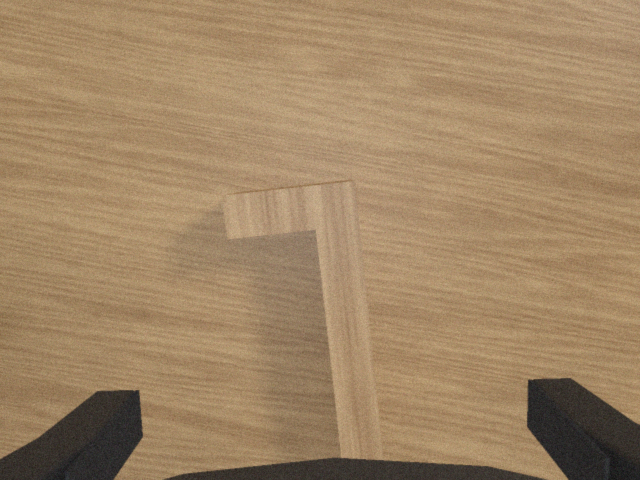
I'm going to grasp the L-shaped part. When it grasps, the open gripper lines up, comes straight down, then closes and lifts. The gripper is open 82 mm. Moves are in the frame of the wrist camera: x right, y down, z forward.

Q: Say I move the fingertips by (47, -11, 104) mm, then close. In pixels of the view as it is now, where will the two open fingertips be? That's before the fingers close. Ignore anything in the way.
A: (341, 302) and (541, 296)

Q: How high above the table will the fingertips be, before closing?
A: 17 mm

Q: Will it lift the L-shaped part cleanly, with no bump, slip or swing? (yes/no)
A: no

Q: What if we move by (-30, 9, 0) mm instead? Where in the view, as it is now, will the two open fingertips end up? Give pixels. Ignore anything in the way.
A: (1, 454) and (385, 445)
